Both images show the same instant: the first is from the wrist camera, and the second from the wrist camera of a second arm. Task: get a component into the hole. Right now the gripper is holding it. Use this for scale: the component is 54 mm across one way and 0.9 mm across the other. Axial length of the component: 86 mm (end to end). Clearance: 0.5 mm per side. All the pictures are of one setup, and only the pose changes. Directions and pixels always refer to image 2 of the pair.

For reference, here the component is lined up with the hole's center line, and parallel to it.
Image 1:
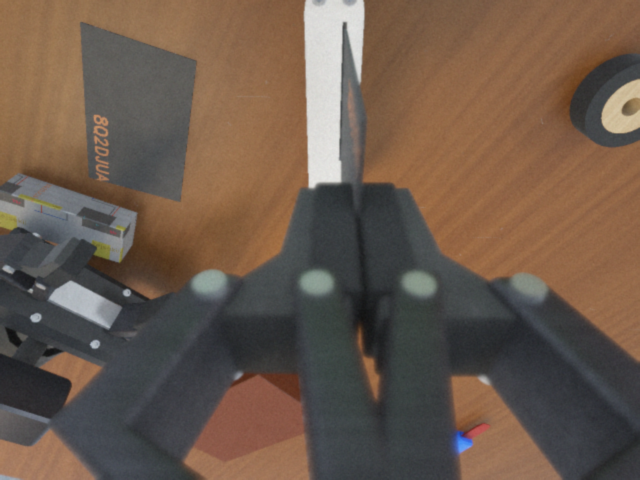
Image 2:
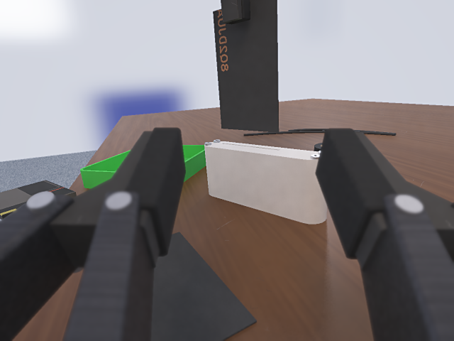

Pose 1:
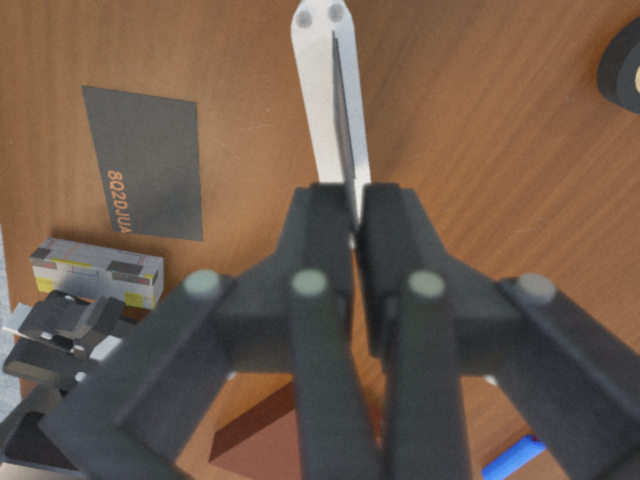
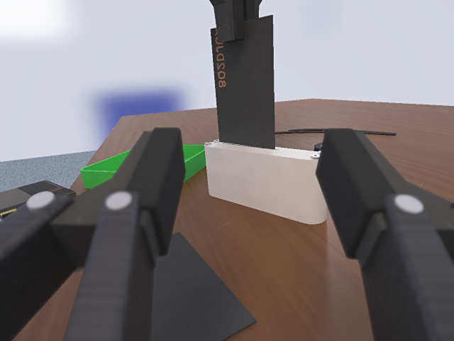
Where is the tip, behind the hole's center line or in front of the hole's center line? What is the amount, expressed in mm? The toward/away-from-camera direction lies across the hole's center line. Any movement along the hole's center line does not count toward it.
Behind, 2 mm
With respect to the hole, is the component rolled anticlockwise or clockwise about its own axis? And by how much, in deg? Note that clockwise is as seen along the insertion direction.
Anticlockwise, 0.1 degrees
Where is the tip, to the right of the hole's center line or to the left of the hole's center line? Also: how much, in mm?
Left, 3 mm
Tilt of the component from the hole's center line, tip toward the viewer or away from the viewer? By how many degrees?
Away, 1.5 degrees
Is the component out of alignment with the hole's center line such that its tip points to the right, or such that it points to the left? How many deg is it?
Right, 0.1 degrees
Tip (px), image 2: (245, 145)
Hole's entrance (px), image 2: (248, 146)
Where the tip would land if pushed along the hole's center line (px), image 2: (245, 146)
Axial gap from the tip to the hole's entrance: 1 mm
